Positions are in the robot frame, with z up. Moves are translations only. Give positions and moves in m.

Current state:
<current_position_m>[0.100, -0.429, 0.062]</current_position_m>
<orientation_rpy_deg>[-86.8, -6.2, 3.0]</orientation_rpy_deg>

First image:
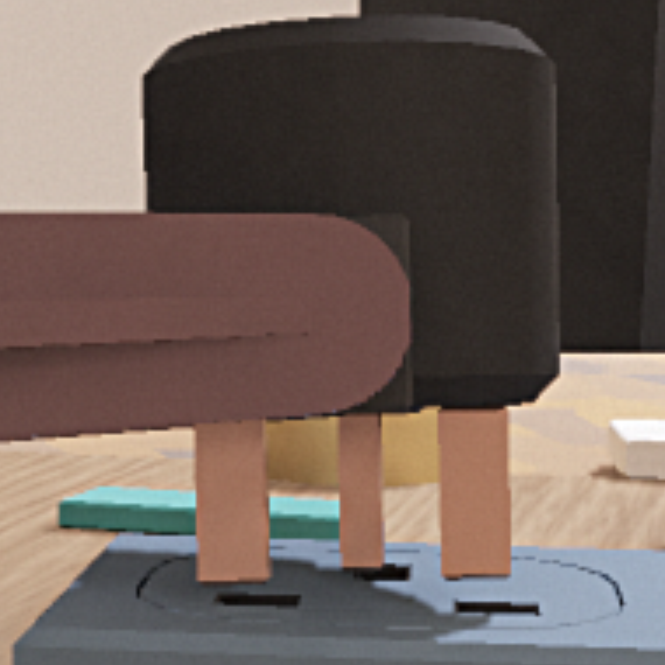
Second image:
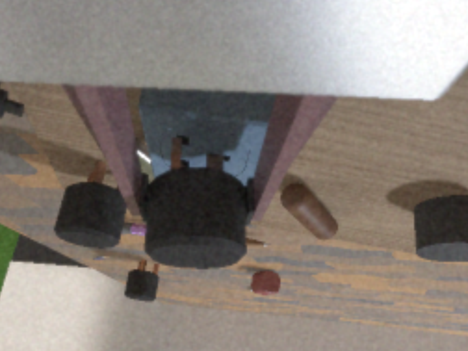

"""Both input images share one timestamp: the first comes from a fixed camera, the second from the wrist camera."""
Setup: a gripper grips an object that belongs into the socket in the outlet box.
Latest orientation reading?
[-86.8, -6.2, 3.0]
